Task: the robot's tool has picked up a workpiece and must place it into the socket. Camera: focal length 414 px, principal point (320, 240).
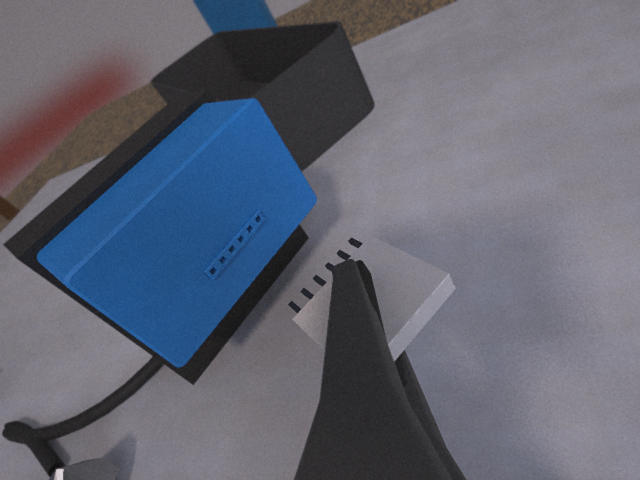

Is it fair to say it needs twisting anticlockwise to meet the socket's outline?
No
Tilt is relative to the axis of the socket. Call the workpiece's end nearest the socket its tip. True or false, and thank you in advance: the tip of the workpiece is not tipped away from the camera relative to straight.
False
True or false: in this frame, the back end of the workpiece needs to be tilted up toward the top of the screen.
True
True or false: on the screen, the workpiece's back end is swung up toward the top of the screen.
False
